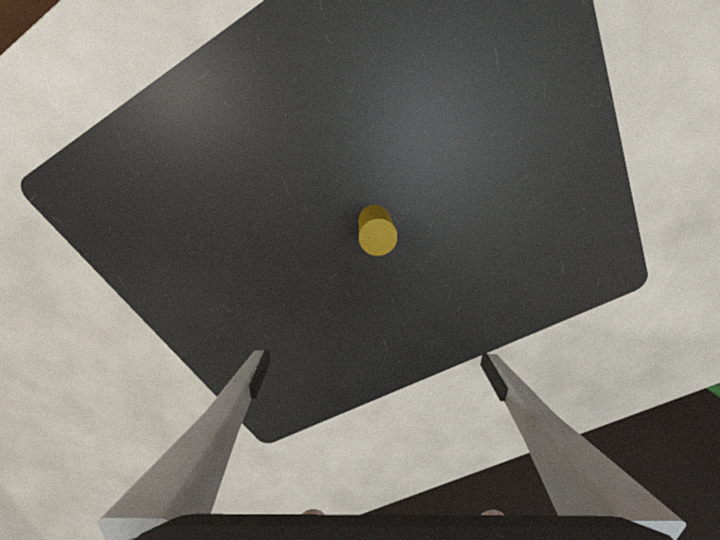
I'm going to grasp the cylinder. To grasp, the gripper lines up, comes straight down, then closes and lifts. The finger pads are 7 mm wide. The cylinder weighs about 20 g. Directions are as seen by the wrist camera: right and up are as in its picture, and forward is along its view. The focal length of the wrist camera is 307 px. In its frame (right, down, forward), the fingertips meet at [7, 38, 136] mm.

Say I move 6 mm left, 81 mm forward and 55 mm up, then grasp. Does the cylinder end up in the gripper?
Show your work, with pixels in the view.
Open fingertips: [295, 244] and [426, 247]
Their height above the table: 29 mm
Way in: clear.
The fingers overlap it by 18 mm from their tips.
They only catch its edge, so the first finger pushes it aside.
Answer: No

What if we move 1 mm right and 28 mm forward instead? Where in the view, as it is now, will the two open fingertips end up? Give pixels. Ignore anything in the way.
[286, 341] and [461, 343]

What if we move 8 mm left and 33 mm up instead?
[251, 280] and [462, 283]
